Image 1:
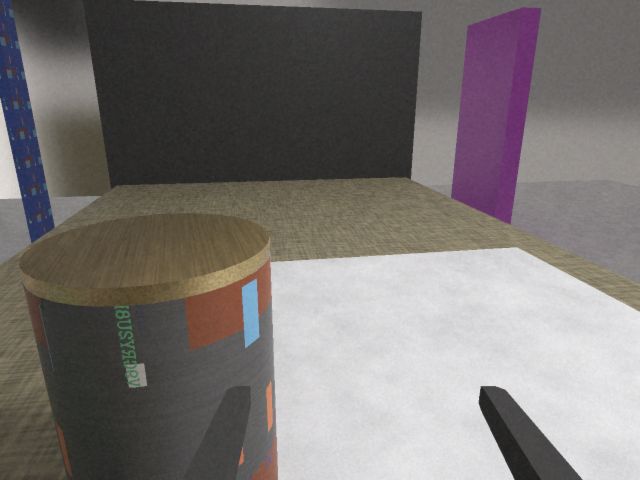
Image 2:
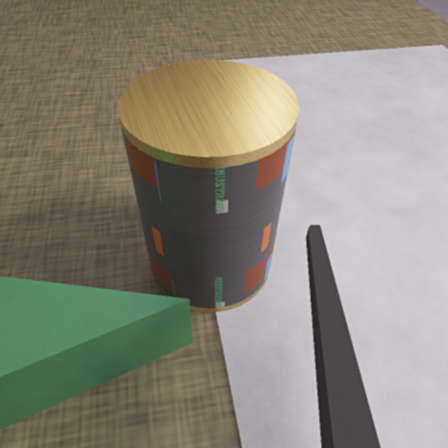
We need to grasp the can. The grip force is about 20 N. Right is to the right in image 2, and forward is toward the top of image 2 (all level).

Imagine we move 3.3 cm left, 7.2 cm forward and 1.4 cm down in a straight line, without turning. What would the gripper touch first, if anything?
The can
